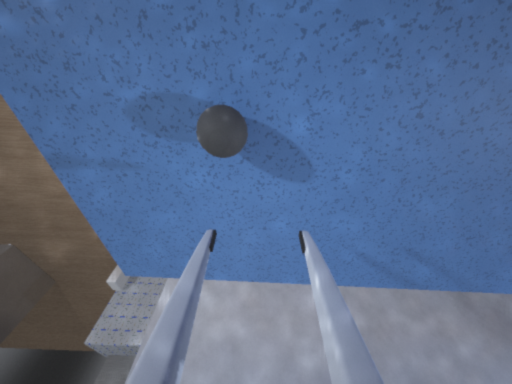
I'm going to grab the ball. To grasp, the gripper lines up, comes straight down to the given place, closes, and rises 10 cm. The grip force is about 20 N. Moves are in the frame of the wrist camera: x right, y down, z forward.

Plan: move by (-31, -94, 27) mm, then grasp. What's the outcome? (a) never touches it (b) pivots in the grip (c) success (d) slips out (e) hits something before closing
c

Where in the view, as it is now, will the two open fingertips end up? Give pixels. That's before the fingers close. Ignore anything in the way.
(189, 126) and (259, 127)
